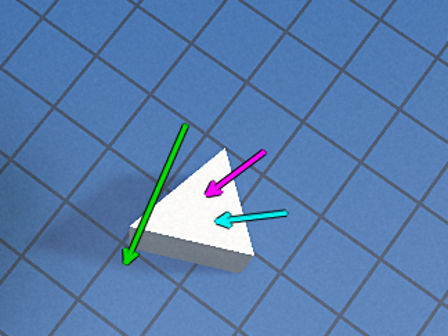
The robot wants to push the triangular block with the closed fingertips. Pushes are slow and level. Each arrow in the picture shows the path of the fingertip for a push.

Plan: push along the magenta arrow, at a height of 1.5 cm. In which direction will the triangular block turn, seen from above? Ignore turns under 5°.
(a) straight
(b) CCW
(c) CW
b
